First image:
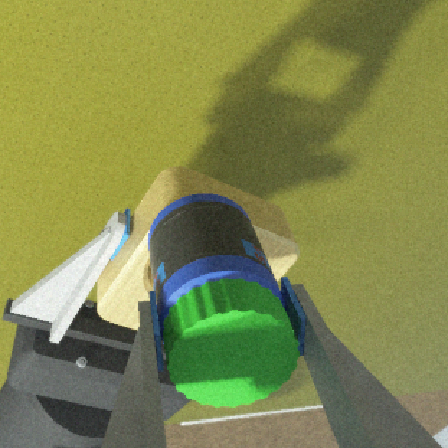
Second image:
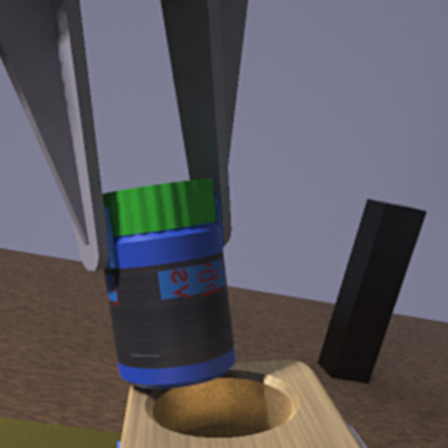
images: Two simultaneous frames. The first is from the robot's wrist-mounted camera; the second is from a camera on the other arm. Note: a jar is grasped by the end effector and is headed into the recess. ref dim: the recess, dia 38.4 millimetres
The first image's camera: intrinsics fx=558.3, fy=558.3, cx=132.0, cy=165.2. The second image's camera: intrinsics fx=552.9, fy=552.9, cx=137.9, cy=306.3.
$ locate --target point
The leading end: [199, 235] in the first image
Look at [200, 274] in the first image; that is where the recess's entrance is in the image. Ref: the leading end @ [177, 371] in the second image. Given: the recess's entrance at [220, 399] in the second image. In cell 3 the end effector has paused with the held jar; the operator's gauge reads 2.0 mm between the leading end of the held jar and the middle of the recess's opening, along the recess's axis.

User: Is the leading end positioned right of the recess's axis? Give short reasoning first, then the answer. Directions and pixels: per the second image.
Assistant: Leading end at [177, 371], recess at [220, 399]
Gap along the axis ≈ 2.0 mm
Pushed straight in, it lands at [178, 377]
Its miss has a component of 40.4 px left
Scale that way ≈ 3.43 px/mm
Offset = 40.4 / 3.43 = 11.8 mm
So: No
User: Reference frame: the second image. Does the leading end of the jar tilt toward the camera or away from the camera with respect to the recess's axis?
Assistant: Toward
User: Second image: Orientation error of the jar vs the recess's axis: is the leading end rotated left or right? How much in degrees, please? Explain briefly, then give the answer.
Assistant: Leading end at [177, 371]
50 mm back along its center line: [156, 208]
If it were straight, that would be at [164, 208]
The difference has a component of 9.2 px left
At about 3.47 px/mm, that's 9.2 / 3.47 = 2.7 mm
Its back end leans asin(2.7 / 50) = 3° that way, so its leading end points right
So: Right, 3 degrees
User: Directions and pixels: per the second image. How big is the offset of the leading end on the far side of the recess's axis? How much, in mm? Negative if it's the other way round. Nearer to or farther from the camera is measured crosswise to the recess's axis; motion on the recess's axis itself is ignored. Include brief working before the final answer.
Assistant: The second image: leading end at [177, 371], recess at [220, 399]
The first image: leading end at [199, 235], recess at [200, 274]
Let g be the gap along the axis, d the offset away from the second image's camera, and s the offset to the right in the second image
s ≈ -11.8 mm
In the second image it looks 9.0 mm out along the axis: 0.9 g + 0.43 d + 0.02 s = 9.0
In the first image it looks -12.9 mm out along the axis: 0.72 g - 0.52 d + 0.45 s = -12.9
Solving: g = 2.0 mm, d = 17.3 mm
So: 17.3
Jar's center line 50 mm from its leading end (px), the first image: [228, 343]
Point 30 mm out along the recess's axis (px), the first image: [214, 341]
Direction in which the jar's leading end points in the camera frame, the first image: [-0.05, -0.46, 0.89]
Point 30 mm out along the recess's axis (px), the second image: [214, 295]
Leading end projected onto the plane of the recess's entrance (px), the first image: [198, 231]
